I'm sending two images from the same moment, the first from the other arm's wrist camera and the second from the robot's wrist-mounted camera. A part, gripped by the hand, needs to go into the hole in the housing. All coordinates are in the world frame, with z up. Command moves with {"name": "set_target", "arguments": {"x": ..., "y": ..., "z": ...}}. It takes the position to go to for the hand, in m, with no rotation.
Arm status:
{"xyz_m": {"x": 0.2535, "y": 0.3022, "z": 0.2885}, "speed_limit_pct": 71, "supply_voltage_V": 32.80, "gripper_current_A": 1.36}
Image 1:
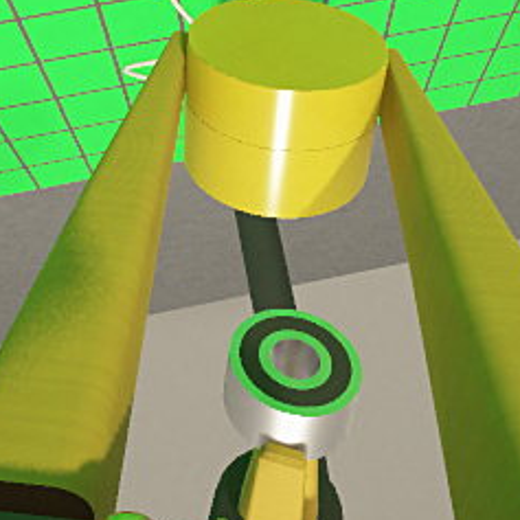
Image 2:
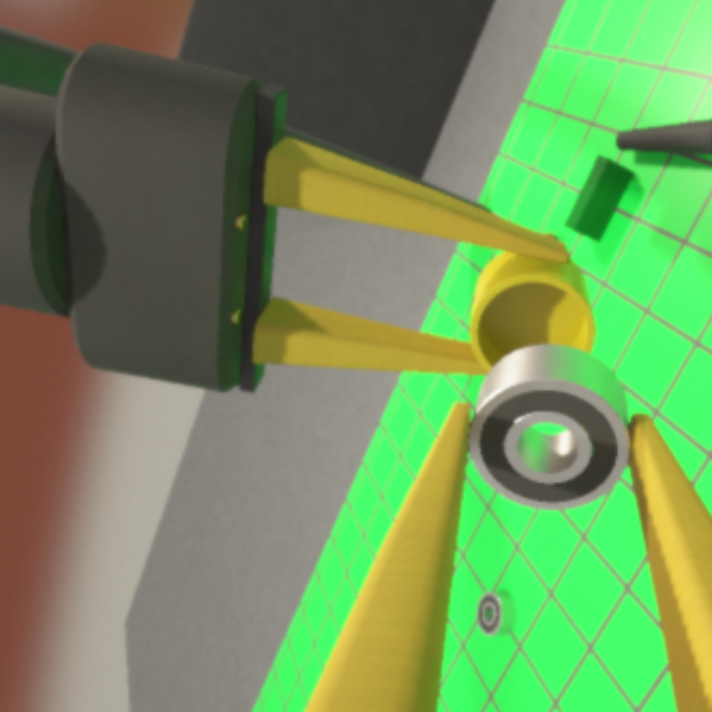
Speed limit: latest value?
71%
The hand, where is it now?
{"x": 0.2535, "y": 0.3022, "z": 0.2885}
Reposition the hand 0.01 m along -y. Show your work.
Now at {"x": 0.2535, "y": 0.3022, "z": 0.2885}
Move by {"x": 0.0000, "y": -0.0100, "z": 0.0000}
x: 0.2535 + 0.0000 = 0.2535
y: 0.3022 - 0.0100 = 0.2922
z: 0.2885 + 0.0000 = 0.2885
Answer: {"name": "set_target", "arguments": {"x": 0.2535, "y": 0.2922, "z": 0.2885}}
